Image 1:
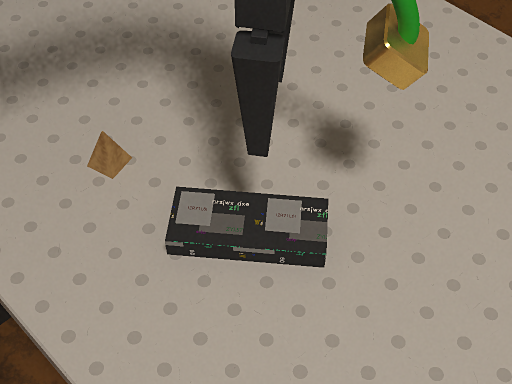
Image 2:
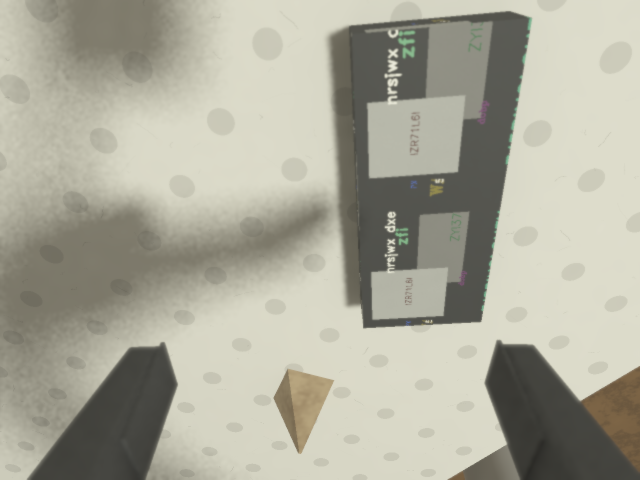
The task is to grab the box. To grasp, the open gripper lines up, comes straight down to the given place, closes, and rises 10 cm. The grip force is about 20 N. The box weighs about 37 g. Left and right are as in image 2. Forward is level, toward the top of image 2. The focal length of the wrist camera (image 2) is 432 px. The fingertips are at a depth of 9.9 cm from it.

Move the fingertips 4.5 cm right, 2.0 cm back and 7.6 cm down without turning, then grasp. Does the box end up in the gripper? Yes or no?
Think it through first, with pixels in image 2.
Open fingertips: [348, 248] and [531, 246]
Their height above the table: 2.9 cm
Way in: clear.
Between the pads: nothing. They close 0.9 cm short of it.
Answer: No

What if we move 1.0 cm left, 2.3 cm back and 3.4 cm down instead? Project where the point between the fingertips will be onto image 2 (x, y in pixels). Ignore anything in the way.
[295, 329]

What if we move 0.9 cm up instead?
[330, 395]

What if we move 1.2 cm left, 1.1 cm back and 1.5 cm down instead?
[284, 347]

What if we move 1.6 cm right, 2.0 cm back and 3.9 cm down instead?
[377, 311]

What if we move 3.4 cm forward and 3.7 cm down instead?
[330, 158]

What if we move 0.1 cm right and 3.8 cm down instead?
[331, 264]

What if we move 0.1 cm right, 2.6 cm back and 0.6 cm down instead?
[331, 408]
